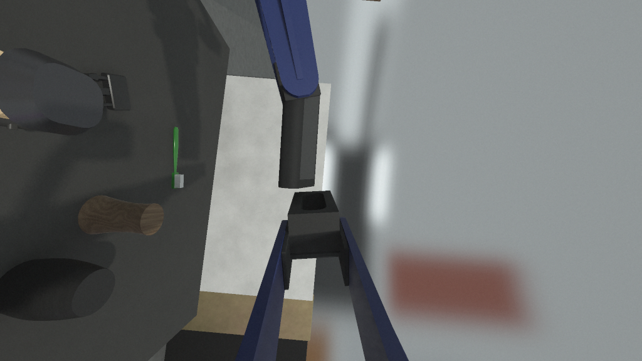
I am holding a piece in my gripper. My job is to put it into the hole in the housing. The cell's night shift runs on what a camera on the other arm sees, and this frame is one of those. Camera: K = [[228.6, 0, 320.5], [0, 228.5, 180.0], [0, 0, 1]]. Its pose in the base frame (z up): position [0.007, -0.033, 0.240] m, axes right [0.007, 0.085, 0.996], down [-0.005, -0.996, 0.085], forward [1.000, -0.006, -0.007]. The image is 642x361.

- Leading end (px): [298, 186]
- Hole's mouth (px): [312, 200]
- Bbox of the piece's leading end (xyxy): [278, 184, 314, 188]
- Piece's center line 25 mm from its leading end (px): [300, 146]
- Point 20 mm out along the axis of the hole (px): [311, 166]
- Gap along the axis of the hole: 7 mm
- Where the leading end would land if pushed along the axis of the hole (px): [298, 198]
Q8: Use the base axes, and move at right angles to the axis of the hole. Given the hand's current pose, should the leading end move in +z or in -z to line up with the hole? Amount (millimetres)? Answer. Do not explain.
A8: 9 mm +z
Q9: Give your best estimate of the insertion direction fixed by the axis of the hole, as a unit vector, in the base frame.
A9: [0.16, -0.98, 0.12]
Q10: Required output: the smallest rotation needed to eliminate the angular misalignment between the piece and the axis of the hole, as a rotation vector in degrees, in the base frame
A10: [-6, 0, 7]
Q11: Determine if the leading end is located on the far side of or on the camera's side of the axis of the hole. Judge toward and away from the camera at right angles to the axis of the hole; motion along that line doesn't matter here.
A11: Far side
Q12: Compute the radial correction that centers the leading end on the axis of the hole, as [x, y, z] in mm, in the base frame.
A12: [-6.4, 0.1, 9.1]
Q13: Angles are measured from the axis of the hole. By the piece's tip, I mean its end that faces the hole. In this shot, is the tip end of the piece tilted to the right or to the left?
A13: It's tilted to the left.
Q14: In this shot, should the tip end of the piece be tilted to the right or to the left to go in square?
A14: It should be tilted to the right.
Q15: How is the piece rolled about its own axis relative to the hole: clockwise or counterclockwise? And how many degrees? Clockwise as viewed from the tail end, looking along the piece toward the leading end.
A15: 19° clockwise
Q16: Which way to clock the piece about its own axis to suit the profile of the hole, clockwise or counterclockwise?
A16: Counterclockwise
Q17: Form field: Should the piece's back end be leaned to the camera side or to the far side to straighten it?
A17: The back end should be leaned 7° to the camera side.
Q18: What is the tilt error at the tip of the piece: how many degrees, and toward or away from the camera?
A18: 7° toward the camera
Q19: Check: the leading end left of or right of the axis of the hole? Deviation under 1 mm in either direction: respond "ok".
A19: Left
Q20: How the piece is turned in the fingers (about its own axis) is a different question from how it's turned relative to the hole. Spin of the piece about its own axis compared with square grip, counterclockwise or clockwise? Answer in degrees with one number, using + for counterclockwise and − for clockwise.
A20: -24
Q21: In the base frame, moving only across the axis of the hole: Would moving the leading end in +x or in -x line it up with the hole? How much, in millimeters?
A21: Can't tell exactly from this view: somewhere between 13 mm -x and 2 mm -x. I'd look again from closer, or from another side.
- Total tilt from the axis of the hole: 9°
